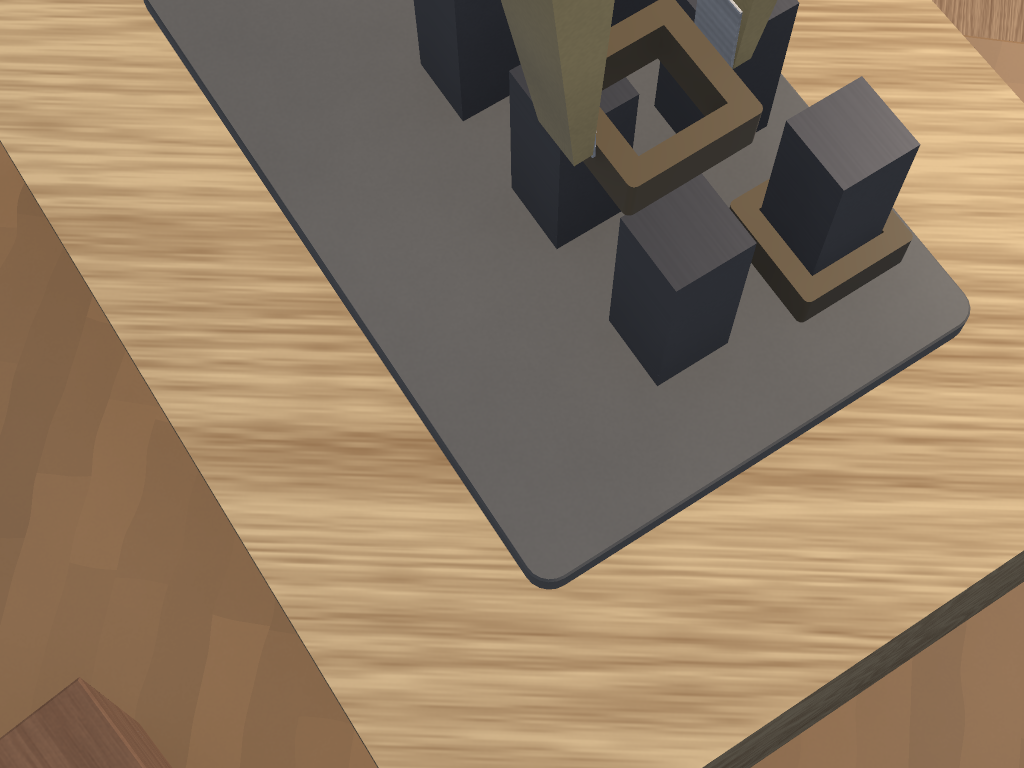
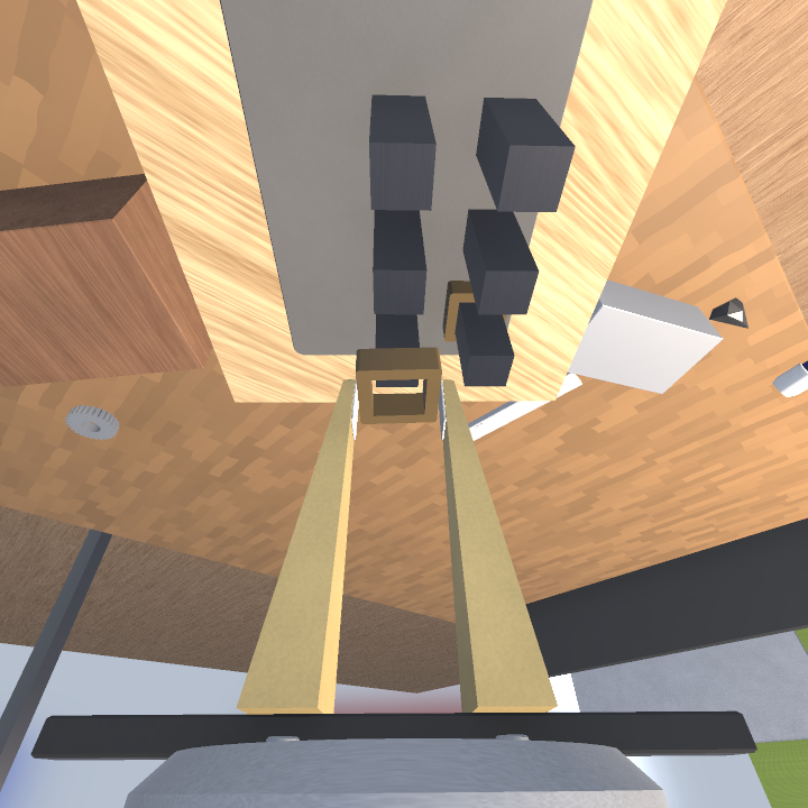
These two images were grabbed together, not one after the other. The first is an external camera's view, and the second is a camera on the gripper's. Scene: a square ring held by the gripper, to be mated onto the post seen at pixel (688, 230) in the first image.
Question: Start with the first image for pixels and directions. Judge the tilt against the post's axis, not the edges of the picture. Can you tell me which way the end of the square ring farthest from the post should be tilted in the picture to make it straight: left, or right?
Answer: Left

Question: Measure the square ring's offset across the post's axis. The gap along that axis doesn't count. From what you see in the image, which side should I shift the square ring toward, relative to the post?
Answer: The right

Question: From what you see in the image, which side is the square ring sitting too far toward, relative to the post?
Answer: The left

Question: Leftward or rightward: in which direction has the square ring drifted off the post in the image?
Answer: Leftward

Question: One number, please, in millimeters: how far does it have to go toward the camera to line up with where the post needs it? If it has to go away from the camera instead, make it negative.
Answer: +9.8 mm

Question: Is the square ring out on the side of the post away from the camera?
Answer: Yes

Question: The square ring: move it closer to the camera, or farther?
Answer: Closer
